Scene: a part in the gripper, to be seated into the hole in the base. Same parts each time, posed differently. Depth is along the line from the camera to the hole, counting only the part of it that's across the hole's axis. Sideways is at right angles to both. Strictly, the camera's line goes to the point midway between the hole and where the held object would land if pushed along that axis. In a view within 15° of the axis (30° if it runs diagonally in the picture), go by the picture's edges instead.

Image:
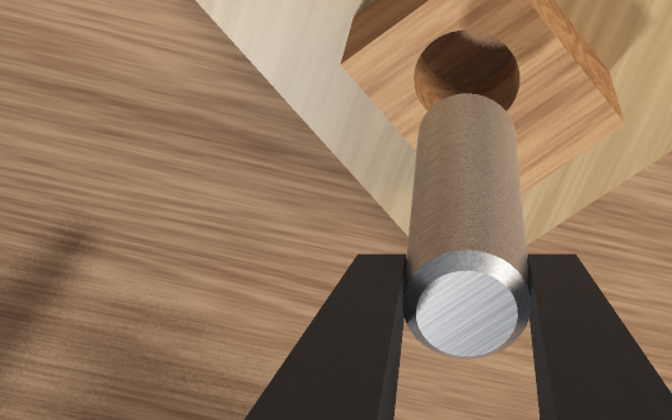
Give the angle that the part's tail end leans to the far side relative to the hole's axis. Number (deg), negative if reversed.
0

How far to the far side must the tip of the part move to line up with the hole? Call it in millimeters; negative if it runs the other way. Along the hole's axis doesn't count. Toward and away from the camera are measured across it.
0.0

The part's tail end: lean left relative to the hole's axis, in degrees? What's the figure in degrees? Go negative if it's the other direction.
0

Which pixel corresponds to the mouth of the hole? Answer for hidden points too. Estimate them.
(466, 79)

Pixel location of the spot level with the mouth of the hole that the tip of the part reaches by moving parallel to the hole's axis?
(466, 79)

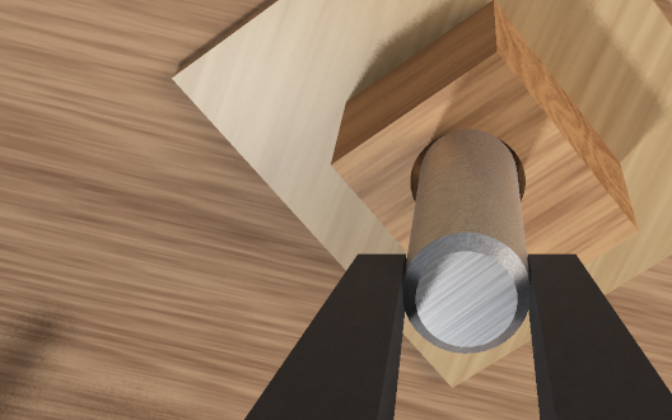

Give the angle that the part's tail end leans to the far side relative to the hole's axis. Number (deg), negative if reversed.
-10

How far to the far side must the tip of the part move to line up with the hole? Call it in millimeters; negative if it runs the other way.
3.0

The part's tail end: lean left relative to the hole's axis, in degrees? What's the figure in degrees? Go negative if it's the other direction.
0

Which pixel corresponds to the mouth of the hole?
(467, 182)

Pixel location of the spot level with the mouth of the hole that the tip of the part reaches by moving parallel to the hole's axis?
(468, 167)

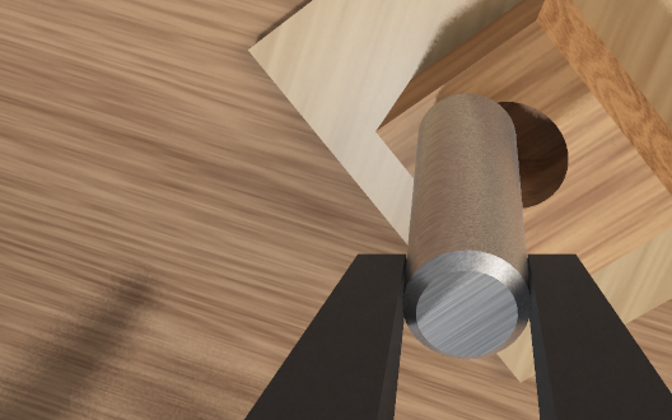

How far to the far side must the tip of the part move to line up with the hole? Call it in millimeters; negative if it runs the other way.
1.9

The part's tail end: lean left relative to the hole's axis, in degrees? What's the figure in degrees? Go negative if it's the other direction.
-11

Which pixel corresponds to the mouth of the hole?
(510, 156)

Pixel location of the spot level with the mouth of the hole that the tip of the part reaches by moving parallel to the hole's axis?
(469, 128)

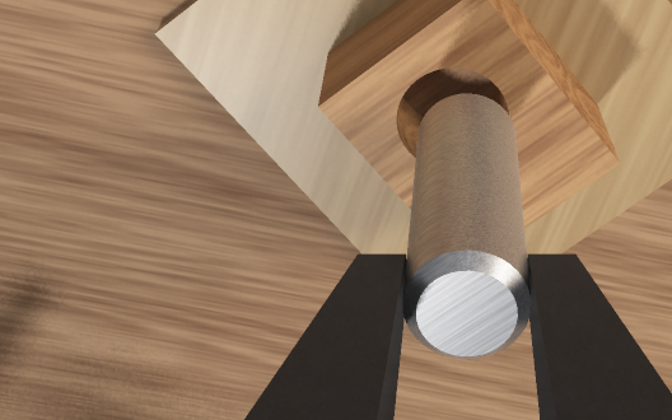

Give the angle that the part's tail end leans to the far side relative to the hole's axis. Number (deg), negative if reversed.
0

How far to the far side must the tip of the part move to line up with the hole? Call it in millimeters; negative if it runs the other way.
1.7

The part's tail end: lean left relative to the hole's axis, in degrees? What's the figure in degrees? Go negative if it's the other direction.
3

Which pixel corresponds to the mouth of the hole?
(452, 119)

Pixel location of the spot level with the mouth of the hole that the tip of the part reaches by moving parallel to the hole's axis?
(464, 110)

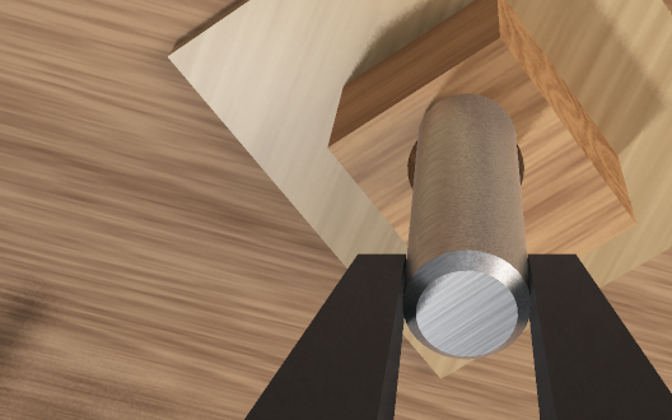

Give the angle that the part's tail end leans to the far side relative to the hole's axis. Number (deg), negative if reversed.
0

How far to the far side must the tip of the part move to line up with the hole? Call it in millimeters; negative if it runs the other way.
7.2

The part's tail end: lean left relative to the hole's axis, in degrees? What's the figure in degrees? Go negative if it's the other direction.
0

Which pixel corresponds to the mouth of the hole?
(465, 169)

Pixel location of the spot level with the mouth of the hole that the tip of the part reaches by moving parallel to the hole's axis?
(466, 133)

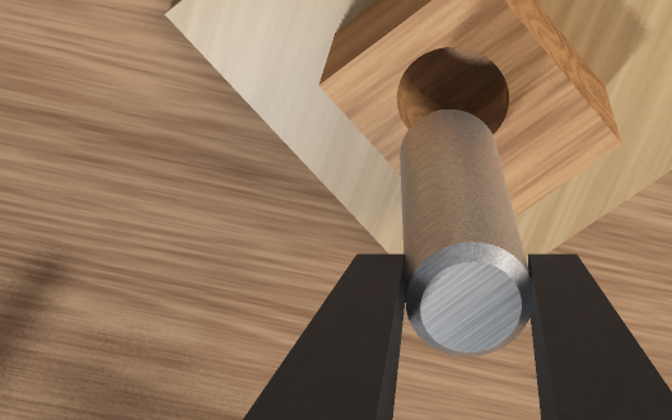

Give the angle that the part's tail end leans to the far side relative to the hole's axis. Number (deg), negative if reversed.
-4

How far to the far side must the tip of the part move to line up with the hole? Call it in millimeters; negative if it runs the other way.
-4.9

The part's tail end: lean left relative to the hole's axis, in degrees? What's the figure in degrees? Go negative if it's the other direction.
-4

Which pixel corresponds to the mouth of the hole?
(453, 99)

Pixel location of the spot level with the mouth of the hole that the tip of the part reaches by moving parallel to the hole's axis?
(448, 123)

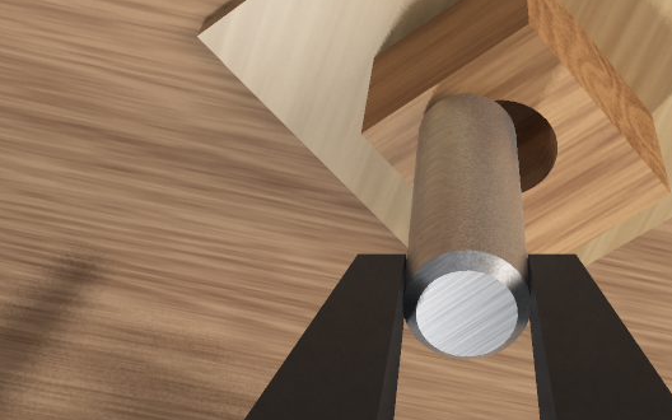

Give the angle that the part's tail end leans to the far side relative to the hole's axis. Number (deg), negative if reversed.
-8

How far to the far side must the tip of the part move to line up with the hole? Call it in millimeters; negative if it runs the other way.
4.4

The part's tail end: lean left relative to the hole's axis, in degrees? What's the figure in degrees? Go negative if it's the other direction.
-1

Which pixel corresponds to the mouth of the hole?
(499, 149)

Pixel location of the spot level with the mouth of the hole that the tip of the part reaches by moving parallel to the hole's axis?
(467, 128)

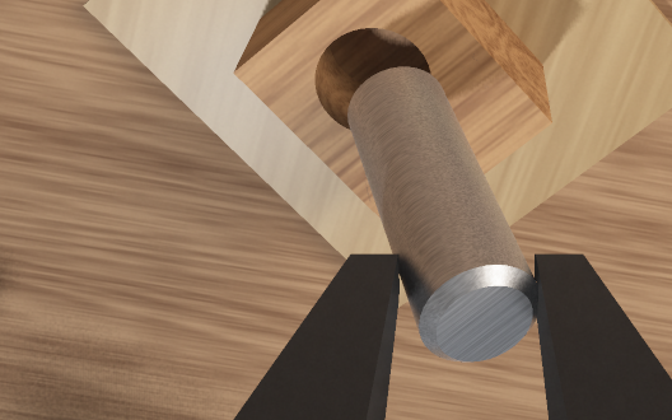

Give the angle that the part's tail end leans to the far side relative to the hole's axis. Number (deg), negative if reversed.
6

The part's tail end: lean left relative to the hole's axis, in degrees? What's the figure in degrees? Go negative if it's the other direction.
-17

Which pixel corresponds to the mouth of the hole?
(373, 82)

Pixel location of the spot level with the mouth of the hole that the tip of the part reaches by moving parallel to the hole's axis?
(397, 85)
